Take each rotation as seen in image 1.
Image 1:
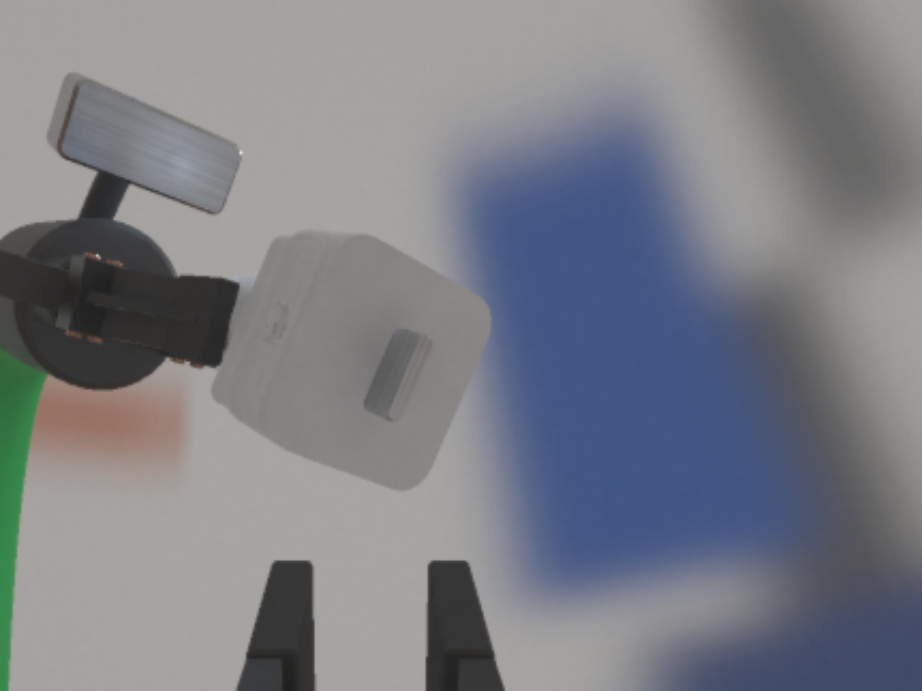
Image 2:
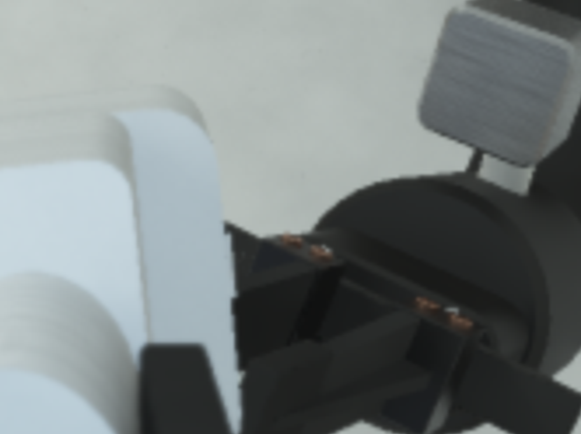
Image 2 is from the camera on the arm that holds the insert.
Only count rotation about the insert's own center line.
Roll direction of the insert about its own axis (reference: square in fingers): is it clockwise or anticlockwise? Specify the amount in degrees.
7° clockwise
